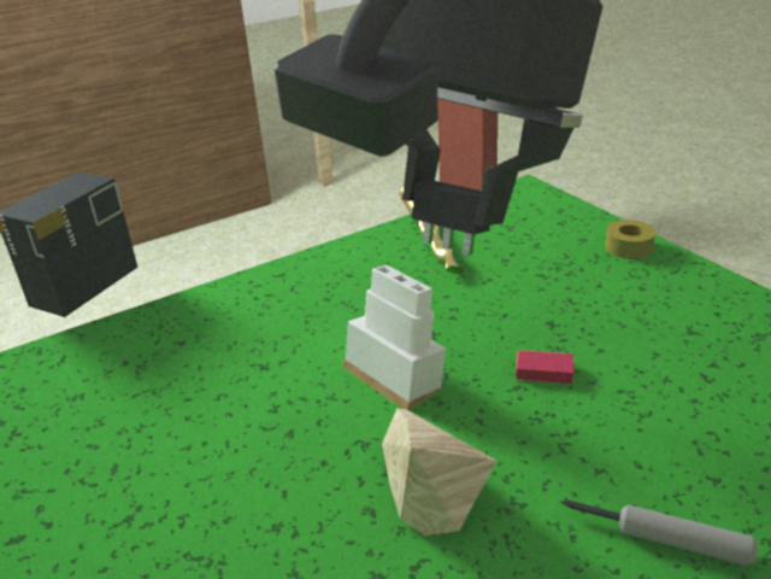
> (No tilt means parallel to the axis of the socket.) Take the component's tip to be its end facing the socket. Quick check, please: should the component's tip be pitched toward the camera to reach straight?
No
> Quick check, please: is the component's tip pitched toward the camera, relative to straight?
Yes
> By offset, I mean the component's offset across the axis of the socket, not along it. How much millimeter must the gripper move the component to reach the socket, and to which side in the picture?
20 mm to the left
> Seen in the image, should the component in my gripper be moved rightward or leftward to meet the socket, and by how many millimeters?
Leftward, 20 mm
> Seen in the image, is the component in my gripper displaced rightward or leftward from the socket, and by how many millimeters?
Rightward, 20 mm
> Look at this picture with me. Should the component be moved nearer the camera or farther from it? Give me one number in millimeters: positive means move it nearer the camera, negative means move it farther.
+11 mm
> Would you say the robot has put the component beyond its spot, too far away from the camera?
Yes
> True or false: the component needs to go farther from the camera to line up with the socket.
False
